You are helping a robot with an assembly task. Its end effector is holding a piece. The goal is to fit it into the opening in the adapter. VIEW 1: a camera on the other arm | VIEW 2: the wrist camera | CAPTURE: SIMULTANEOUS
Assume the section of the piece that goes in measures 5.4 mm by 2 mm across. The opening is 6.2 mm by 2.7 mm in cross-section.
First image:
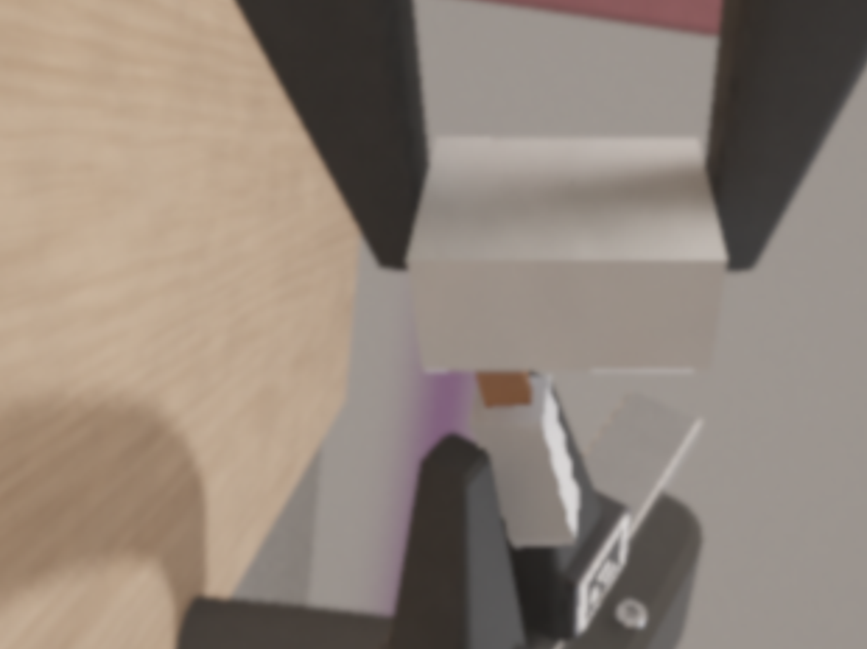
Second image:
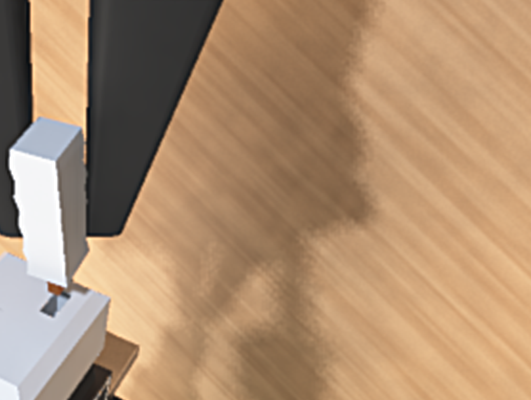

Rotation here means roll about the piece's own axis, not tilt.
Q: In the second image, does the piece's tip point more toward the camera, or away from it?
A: Away

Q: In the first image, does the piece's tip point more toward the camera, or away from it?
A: Toward

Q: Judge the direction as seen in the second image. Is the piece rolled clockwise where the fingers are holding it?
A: Yes
